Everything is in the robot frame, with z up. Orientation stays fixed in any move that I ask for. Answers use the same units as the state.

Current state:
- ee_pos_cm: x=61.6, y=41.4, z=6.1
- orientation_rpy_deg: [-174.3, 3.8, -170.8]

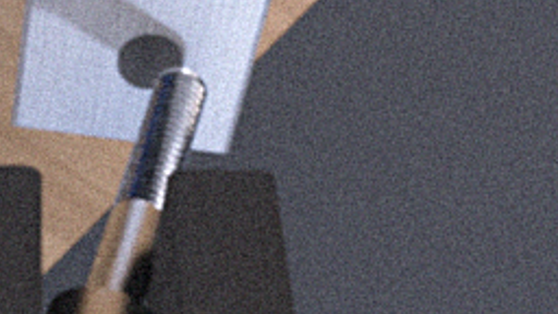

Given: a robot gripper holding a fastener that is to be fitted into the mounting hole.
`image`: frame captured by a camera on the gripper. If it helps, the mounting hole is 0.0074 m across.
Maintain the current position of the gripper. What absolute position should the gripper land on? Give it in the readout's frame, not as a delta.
x=61.6, y=41.4, z=6.1

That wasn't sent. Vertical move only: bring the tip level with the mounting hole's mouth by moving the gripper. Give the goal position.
x=61.6, y=41.4, z=5.8
